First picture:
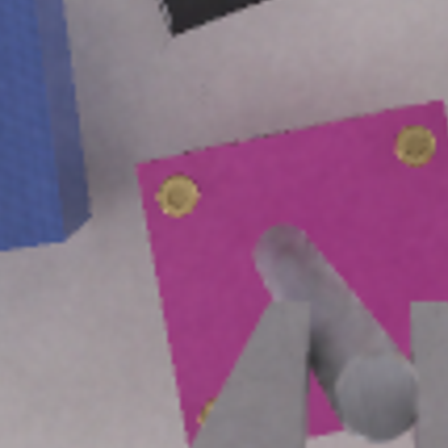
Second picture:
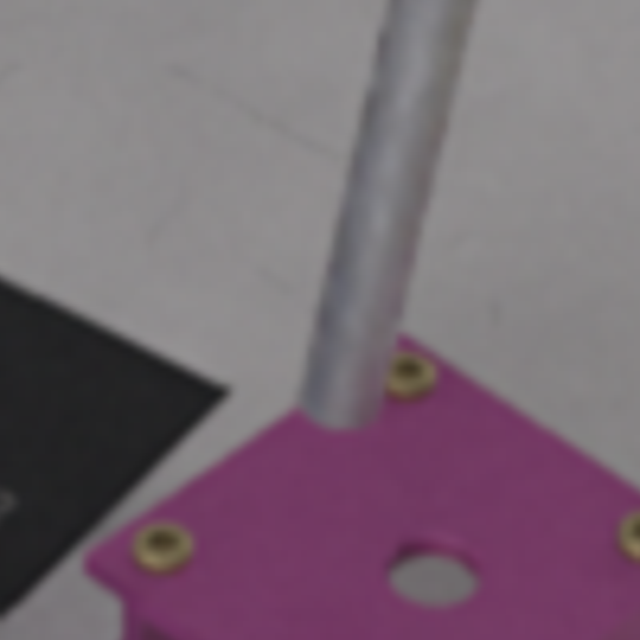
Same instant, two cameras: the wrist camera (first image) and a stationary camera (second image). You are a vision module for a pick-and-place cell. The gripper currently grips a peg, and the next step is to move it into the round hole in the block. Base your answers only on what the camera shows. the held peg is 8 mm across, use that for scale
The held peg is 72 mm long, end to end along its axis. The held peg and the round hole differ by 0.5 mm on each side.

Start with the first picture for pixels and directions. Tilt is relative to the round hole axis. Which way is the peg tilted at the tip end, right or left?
Left
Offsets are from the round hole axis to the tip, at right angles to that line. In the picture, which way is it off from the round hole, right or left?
left
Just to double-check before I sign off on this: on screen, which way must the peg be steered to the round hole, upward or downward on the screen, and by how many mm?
Downward, 11 mm
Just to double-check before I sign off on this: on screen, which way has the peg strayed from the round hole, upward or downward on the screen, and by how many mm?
Upward, 11 mm
